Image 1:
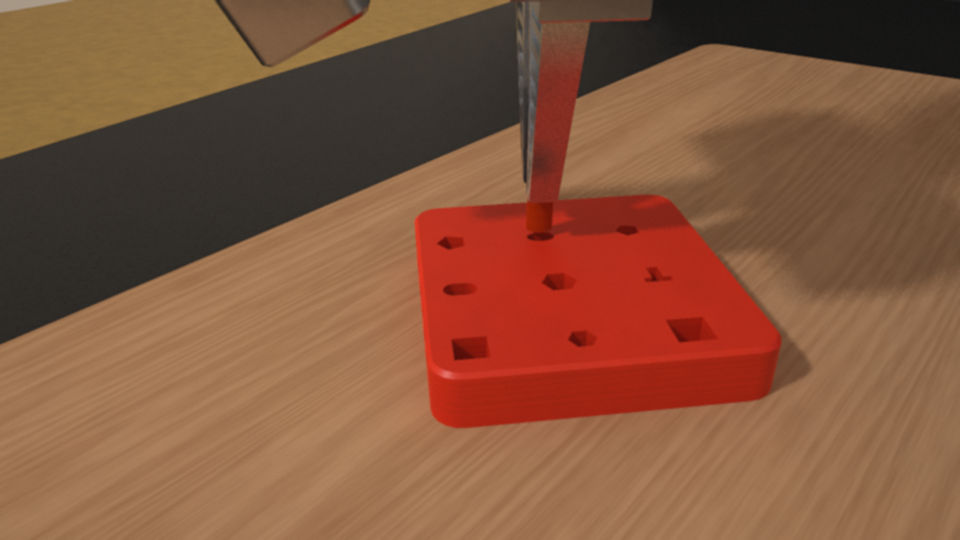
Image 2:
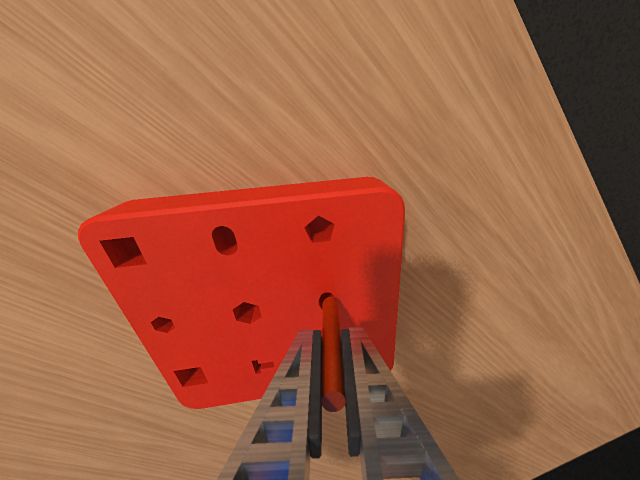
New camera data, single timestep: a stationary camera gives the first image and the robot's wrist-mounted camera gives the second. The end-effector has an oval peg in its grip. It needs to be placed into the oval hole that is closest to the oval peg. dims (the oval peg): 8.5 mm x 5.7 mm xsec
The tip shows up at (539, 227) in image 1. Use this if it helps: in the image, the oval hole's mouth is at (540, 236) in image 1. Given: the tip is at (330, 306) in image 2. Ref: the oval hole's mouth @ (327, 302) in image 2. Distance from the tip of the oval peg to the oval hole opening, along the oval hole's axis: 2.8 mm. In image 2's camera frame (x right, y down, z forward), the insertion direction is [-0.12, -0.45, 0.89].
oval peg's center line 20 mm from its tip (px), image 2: (332, 355)

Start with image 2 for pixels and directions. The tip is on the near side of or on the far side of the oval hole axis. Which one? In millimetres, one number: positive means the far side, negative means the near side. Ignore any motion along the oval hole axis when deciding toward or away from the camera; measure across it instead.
0
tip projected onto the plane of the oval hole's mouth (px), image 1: (538, 235)
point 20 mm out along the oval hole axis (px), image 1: (542, 179)

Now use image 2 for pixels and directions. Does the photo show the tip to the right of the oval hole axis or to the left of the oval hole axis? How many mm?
1 mm right

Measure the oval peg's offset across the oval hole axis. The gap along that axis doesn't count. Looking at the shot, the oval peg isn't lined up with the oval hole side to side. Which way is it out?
Right

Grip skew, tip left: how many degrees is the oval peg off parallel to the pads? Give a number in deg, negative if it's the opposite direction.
0.0
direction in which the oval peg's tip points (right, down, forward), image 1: [0.01, 0.81, 0.58]

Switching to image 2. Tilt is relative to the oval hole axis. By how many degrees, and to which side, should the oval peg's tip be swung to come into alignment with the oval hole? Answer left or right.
5.5 degrees, left

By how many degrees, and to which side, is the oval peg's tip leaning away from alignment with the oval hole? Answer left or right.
5.5 degrees, right
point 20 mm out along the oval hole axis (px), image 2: (334, 348)
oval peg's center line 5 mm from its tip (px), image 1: (539, 214)
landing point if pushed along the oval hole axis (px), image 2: (329, 301)
